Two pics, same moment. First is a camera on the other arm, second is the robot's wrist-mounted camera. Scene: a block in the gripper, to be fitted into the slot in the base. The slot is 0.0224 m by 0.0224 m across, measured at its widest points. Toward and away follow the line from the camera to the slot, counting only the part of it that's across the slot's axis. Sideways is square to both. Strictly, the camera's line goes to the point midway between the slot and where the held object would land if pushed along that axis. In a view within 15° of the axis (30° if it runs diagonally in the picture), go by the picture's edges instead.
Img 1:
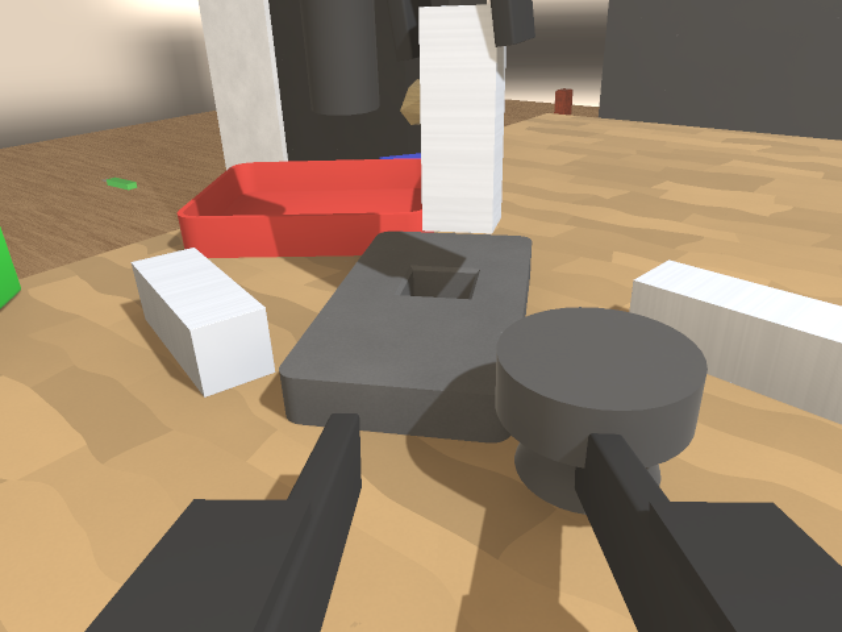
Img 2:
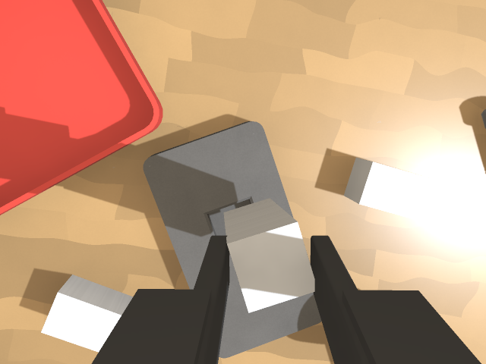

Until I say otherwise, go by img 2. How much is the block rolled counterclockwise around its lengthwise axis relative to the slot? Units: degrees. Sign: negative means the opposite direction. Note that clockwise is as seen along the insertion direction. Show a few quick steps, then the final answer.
Across its tip, its midline runs from (230, 235) to (276, 220)
Matched to the slot, that would run from (231, 236) to (276, 219)
So it's rolled about 2° clockwise
=> -2

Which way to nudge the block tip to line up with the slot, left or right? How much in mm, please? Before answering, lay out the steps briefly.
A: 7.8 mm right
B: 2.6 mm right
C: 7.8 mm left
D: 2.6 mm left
Tip at (253, 228), slot at (235, 227)
Gap along the axis ≈ 19.4 mm
Pushed straight in, it lands at (248, 217)
Its miss has a component of 15.7 px right
Scale that way ≈ 2.01 px/mm
Offset = 15.7 / 2.01 = 7.8 mm
=> C

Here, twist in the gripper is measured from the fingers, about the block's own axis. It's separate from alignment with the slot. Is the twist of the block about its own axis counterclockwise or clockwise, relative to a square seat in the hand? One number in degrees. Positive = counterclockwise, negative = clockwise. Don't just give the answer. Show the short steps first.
Across its tip, its midline runs from (230, 235) to (276, 220)
Square in the fingers, that would run from (229, 228) to (277, 227)
So it's rolled about 17° counterclockwise
=> 17

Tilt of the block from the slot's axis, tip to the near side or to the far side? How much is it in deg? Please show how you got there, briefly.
If it were straight, the block would be seen about 17° from end-on
It's seen about 12° from end-on
Its rear end leans 17 - 12 = 5° to the near side, so its tip points to the far side
=> far side, 5°

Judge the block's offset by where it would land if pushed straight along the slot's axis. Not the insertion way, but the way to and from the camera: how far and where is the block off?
2.4 mm too close to the camera

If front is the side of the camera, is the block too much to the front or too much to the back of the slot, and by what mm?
Too much to the front, 2.4 mm.
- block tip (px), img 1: (463, 224)
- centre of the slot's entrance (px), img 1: (439, 281)
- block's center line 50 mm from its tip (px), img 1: (464, 56)
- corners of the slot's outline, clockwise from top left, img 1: (413, 266), (476, 269), (468, 297), (398, 293)
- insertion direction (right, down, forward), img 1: [0.03, 0.89, 0.45]
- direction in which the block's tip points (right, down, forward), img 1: [0.02, 0.93, 0.37]
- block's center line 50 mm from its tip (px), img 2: (267, 256)
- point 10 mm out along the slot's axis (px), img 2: (237, 233)
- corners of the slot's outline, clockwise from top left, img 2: (207, 214), (249, 199), (264, 240), (222, 255)
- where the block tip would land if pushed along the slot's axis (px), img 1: (463, 279)
